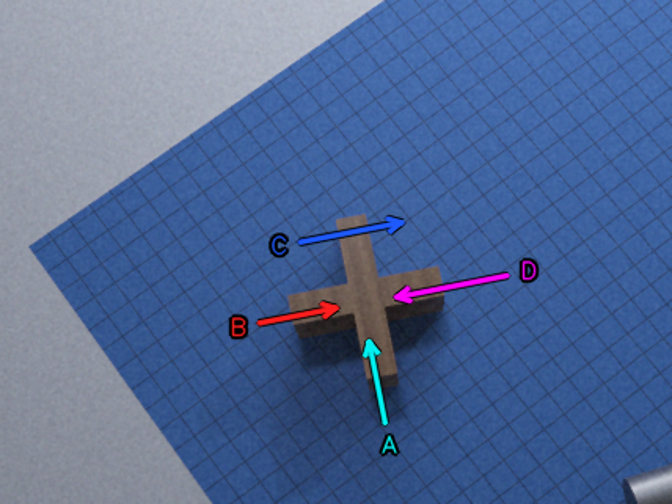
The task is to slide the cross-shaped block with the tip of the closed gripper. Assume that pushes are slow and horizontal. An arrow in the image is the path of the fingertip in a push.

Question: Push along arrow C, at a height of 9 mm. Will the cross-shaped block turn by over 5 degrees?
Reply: Yes.
